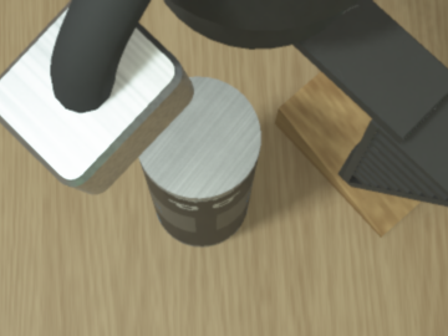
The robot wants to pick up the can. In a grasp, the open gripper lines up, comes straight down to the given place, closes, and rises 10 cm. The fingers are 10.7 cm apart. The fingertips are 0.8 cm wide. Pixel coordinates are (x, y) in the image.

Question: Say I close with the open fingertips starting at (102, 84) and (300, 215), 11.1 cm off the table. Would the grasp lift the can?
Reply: Yes
